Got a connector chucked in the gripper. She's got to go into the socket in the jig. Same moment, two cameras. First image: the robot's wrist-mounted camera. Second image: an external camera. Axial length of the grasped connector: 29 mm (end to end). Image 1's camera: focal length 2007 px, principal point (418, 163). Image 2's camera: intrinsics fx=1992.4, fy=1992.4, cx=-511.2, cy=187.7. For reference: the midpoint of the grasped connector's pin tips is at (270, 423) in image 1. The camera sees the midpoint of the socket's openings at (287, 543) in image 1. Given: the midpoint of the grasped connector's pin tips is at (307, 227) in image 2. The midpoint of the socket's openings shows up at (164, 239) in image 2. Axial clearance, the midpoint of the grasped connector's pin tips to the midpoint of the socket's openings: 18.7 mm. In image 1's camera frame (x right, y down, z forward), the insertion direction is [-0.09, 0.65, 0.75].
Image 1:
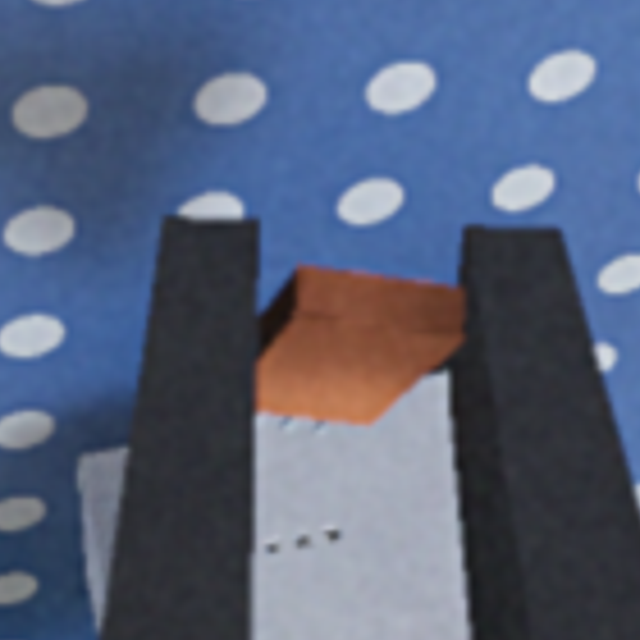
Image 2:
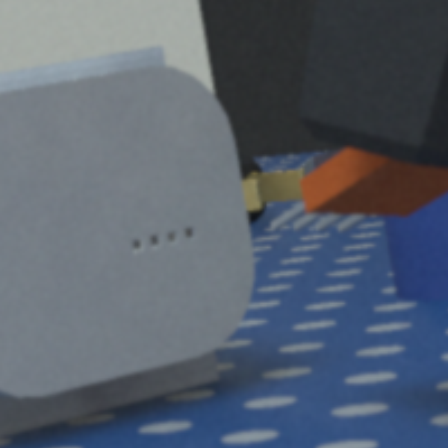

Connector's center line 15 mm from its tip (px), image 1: (323, 366)
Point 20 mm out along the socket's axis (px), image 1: (297, 407)
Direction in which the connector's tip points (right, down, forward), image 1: [-0.31, 0.38, 0.87]
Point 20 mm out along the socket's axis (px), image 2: (303, 231)
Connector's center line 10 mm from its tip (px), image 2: (364, 191)
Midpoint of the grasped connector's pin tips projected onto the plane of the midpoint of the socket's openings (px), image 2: (178, 234)
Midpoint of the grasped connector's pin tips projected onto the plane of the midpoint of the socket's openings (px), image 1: (263, 549)

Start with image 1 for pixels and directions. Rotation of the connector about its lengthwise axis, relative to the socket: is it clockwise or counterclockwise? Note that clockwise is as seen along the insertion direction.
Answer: Clockwise

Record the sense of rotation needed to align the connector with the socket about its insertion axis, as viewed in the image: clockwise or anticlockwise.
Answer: anticlockwise

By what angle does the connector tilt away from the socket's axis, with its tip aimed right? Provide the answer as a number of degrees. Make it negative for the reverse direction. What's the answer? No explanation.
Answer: -13

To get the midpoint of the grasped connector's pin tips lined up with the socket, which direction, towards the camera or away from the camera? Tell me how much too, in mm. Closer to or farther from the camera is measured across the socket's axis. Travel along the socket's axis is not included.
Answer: 1 mm away

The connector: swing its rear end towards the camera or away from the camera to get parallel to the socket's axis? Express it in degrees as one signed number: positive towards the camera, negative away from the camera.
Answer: -17

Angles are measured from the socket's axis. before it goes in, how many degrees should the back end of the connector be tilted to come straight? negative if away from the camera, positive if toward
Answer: -17°

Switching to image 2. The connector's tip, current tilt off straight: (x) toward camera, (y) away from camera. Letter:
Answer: y

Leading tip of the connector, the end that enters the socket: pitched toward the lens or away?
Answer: Away
